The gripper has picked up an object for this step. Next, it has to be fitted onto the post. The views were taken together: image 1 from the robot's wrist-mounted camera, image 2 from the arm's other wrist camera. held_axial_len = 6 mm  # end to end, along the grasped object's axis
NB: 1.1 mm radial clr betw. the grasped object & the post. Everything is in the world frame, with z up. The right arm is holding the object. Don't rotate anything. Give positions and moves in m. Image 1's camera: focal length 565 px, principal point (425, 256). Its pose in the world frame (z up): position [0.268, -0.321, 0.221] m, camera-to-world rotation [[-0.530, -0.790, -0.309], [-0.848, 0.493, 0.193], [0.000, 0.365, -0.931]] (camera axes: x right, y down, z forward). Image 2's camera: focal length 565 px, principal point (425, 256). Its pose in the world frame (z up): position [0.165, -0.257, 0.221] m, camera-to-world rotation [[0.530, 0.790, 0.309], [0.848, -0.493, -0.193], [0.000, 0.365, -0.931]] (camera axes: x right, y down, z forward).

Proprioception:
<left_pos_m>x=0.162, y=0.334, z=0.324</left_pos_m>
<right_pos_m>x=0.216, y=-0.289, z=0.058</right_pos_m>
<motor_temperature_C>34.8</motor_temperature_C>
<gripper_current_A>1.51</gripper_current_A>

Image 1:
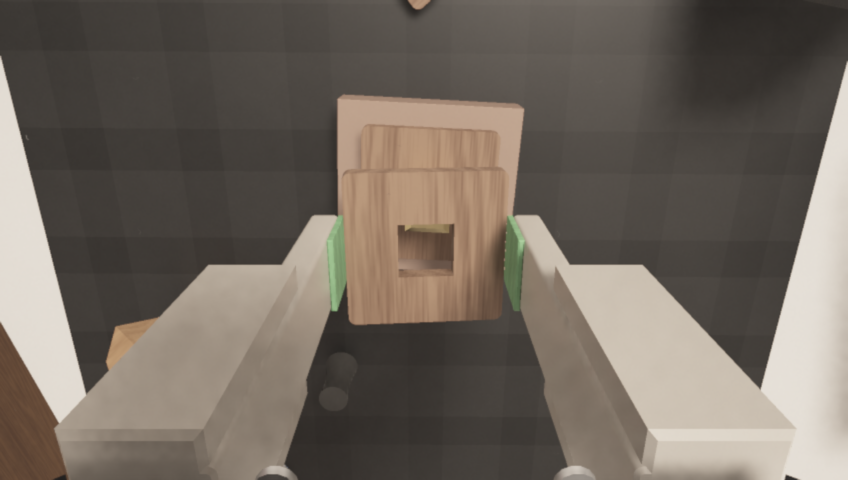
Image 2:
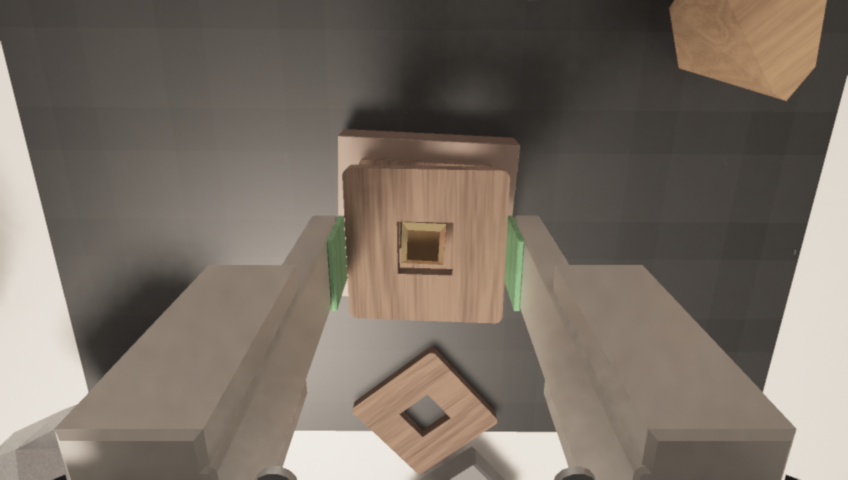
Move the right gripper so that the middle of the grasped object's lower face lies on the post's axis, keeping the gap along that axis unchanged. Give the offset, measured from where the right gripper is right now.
x=0.005, y=-0.004, z=0.000
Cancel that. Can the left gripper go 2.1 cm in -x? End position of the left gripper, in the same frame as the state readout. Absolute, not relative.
x=0.141, y=0.334, z=0.324
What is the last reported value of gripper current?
1.51 A
